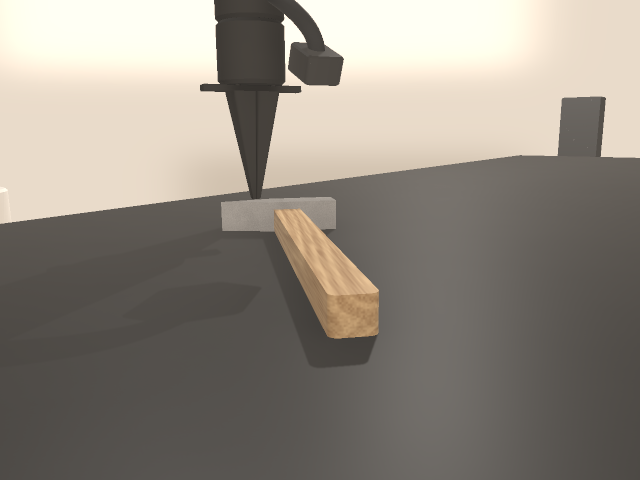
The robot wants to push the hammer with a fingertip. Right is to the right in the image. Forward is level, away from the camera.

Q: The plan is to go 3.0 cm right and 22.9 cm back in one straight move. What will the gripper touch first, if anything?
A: The hammer
